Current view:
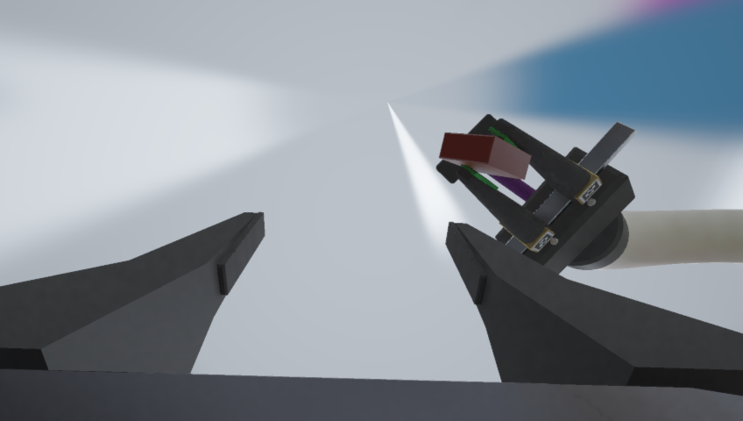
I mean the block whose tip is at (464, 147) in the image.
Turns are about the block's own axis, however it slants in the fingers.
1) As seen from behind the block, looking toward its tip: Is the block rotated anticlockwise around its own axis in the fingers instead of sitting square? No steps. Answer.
No
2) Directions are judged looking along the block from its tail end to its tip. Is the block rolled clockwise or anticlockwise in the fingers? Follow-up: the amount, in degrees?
Clockwise, 24.7 deg
